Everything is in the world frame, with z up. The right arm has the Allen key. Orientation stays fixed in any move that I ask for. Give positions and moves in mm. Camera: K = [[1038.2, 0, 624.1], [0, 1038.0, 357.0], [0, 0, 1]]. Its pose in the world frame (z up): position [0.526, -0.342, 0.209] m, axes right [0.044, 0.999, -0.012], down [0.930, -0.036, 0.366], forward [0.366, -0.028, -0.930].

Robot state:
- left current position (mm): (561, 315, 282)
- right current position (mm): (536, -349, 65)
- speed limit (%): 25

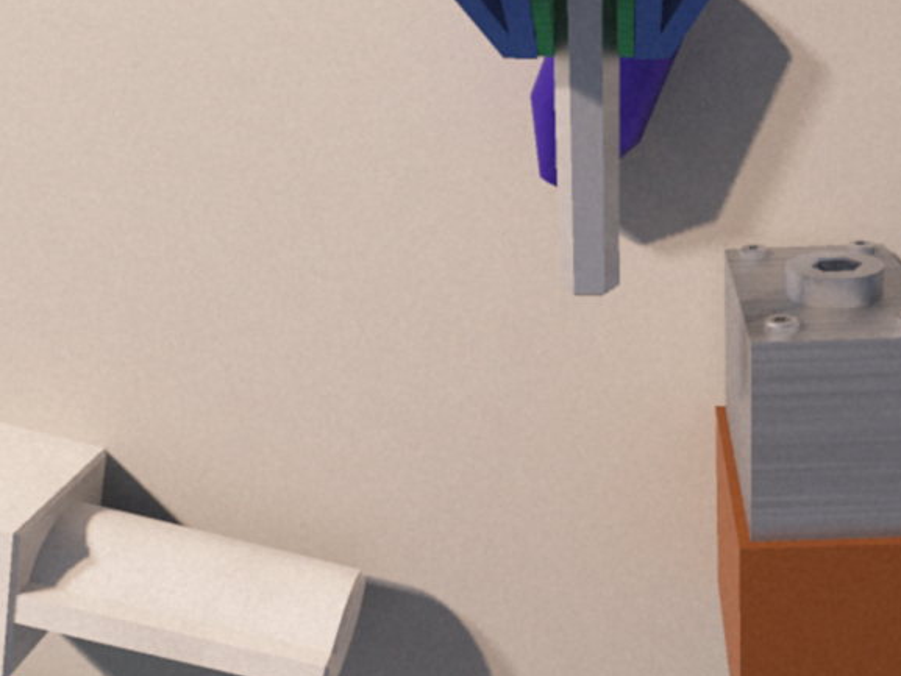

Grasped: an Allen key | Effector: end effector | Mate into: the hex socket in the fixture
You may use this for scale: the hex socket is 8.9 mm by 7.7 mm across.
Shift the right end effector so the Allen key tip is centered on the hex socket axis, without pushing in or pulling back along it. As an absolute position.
(536, -308, 33)
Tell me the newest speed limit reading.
25%
